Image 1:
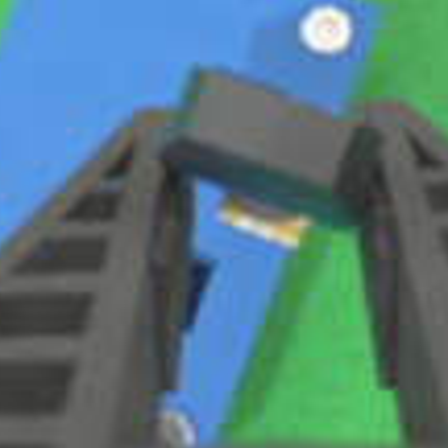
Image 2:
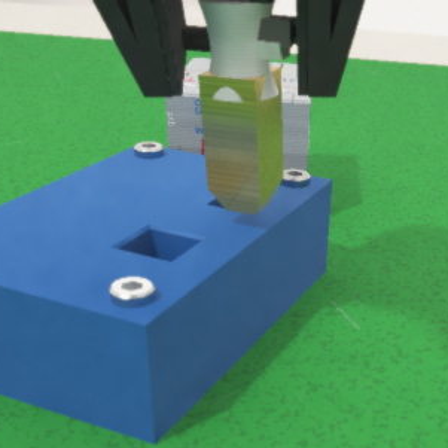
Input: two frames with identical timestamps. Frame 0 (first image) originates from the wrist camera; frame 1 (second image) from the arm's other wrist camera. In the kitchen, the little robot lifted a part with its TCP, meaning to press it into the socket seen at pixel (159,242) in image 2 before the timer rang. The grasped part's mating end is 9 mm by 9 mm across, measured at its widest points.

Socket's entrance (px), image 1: (167, 280)
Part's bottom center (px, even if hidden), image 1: (272, 201)
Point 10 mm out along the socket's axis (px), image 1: (165, 275)
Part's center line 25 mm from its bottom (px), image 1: (271, 178)
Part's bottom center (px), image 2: (247, 206)
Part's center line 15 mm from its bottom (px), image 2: (242, 110)
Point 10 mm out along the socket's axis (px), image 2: (155, 177)
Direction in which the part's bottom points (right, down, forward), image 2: [0.00, 0.81, 0.59]
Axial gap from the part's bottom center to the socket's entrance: 2.9 mm
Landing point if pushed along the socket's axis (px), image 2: (247, 224)
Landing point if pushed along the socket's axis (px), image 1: (271, 204)
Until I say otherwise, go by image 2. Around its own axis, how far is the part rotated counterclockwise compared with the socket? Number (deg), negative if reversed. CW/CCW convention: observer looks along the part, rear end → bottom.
0.9
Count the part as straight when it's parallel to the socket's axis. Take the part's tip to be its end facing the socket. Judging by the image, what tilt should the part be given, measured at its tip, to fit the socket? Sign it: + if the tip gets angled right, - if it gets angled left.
-3.3°
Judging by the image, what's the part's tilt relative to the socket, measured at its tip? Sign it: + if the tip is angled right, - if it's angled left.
3.3°
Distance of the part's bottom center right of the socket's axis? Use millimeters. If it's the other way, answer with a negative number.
13.8
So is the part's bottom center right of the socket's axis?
Yes
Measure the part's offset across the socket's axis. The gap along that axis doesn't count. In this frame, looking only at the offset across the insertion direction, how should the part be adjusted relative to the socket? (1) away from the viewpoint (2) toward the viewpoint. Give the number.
2
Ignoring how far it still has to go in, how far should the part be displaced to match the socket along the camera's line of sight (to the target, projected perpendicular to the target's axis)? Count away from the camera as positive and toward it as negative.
-7.4 mm
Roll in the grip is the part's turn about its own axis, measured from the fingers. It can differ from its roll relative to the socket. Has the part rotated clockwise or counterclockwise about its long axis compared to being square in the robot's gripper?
Clockwise
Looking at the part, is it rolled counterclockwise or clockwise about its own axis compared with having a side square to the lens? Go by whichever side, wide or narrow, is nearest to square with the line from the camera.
Clockwise
